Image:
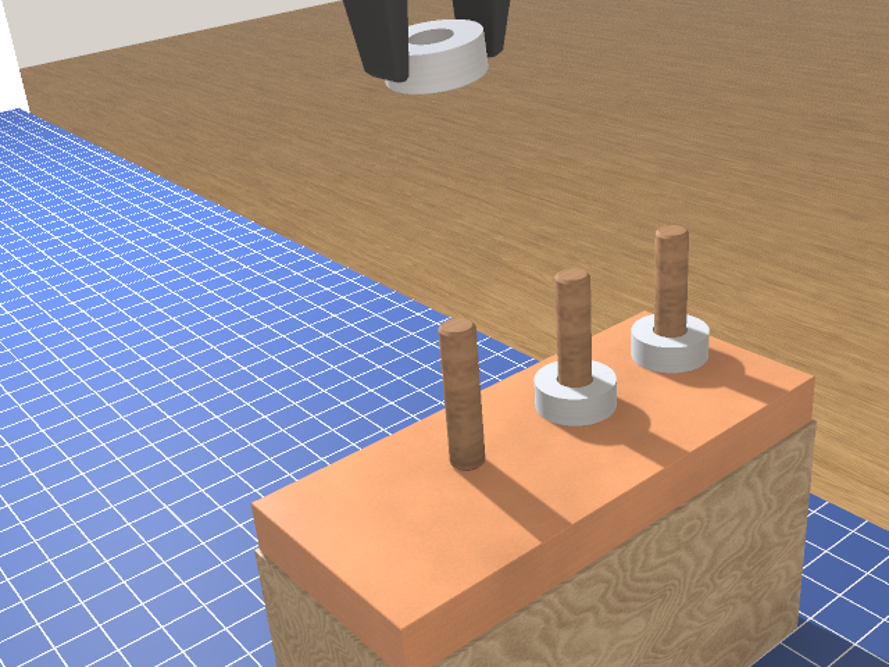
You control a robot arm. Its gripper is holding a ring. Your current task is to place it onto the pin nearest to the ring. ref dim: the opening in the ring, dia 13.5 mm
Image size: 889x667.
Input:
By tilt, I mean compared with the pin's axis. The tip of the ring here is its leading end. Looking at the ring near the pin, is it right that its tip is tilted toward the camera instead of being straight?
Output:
No
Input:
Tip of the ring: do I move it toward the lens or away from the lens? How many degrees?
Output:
Toward the lens, 5°
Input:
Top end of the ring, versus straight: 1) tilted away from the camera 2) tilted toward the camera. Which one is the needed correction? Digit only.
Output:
1
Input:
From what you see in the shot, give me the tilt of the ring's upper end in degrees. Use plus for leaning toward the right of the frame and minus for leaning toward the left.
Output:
-4°
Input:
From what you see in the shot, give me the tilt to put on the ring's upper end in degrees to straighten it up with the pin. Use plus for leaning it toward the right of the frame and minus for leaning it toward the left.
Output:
4°
